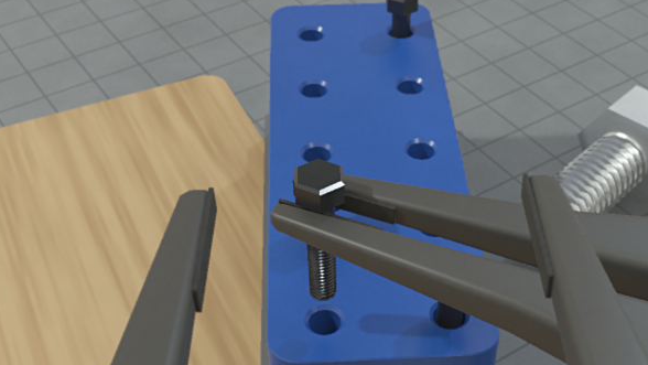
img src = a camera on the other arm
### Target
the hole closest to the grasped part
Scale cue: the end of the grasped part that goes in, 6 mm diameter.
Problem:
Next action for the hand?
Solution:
It's lined up and straight, so push it straight in.
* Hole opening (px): [324, 319]
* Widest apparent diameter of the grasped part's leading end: 27 px
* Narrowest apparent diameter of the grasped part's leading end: 20 px
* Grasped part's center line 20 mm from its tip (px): [320, 223]
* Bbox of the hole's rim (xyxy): [308, 307, 341, 332]
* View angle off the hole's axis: 41 deg
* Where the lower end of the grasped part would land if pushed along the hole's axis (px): [324, 320]
